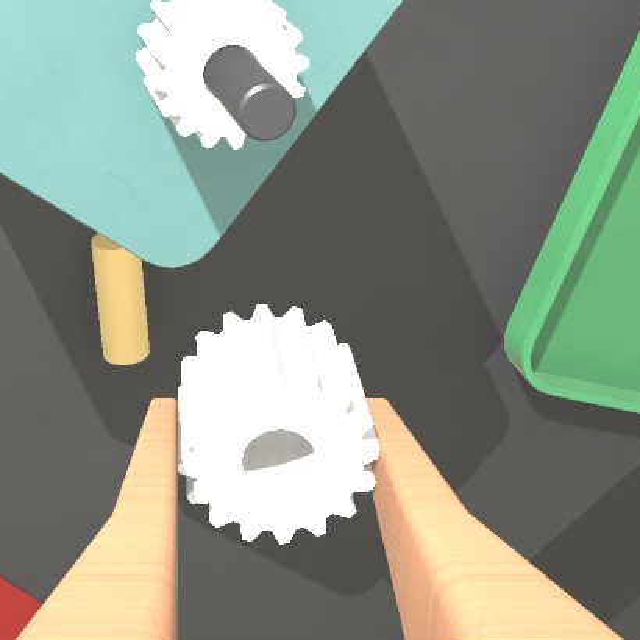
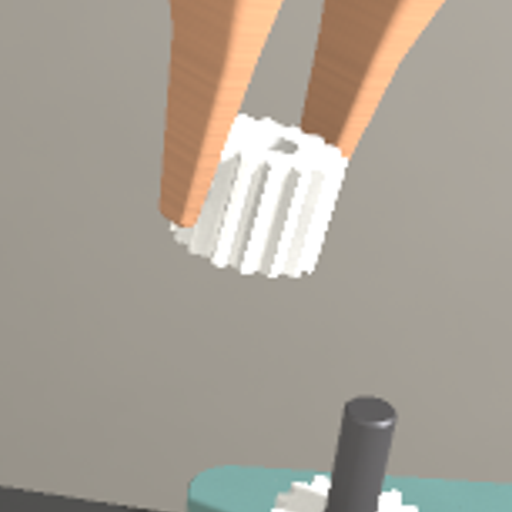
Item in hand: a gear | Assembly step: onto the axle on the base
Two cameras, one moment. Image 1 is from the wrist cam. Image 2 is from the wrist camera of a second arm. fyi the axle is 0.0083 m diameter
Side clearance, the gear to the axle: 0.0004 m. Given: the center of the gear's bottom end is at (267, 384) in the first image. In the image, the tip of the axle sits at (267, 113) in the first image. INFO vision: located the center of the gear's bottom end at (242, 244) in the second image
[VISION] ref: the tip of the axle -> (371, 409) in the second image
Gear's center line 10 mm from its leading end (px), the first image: (273, 424)
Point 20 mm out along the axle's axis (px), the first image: (311, 162)
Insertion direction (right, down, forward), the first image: [-0.18, -0.36, 0.91]
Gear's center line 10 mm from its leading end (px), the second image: (258, 188)
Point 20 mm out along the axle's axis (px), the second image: (393, 296)
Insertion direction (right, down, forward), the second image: [-0.05, 0.81, 0.59]
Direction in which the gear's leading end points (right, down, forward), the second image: [-0.21, 0.84, 0.49]
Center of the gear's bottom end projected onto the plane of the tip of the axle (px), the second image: (234, 304)
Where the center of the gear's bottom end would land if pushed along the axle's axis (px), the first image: (247, 344)
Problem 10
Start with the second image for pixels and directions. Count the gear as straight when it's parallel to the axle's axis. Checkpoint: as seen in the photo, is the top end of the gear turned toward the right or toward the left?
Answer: right
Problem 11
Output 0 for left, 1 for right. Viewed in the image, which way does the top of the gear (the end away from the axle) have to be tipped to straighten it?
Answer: 0
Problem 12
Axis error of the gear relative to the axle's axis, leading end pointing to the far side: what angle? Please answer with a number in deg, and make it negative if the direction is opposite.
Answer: -7
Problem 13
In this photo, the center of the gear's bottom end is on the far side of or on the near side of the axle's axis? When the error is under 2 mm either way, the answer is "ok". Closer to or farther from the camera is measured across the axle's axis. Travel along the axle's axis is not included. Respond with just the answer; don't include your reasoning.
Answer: Far side
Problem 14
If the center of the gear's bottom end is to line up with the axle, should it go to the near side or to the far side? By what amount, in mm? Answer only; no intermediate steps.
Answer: 26 mm to the near side
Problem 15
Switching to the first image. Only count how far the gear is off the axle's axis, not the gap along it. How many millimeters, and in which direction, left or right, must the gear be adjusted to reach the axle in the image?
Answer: 2 mm, right
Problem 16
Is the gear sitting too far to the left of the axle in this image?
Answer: Yes
